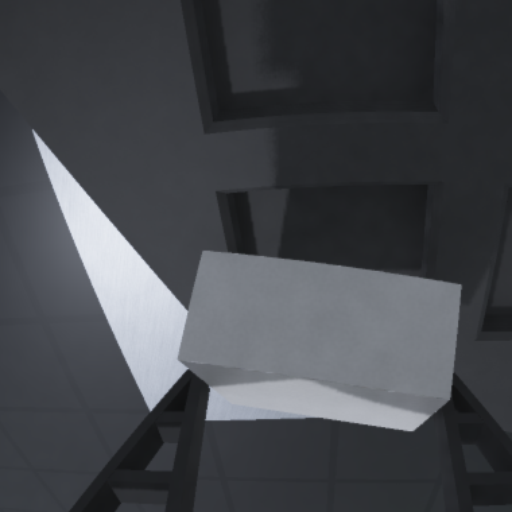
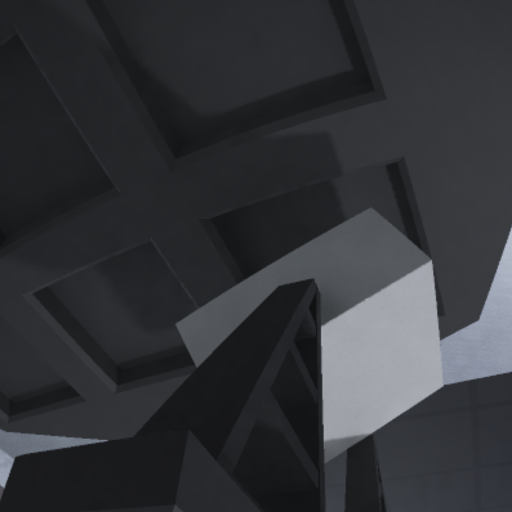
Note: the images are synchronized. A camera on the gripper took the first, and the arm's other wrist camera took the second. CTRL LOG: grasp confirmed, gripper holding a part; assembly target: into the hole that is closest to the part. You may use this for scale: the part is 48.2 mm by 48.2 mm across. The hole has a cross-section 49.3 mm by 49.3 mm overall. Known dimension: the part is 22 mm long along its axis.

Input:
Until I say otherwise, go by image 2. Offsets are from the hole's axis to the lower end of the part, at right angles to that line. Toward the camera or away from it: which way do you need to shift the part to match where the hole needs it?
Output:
Toward

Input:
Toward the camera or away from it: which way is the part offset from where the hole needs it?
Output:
Away

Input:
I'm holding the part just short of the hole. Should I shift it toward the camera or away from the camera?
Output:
I should shift it toward the camera.

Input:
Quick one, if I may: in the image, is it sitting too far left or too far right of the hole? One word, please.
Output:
left

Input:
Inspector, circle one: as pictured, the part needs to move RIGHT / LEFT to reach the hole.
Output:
Right

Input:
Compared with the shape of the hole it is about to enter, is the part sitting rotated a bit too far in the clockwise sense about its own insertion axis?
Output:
Yes

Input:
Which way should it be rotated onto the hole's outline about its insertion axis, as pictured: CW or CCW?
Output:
CCW

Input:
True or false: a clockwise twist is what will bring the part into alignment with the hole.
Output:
False

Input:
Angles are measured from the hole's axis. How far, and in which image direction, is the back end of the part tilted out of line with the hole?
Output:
30.4° to the right

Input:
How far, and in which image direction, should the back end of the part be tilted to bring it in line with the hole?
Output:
30.4° to the left

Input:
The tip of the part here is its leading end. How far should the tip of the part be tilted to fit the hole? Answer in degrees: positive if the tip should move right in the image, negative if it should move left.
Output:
+30.4°
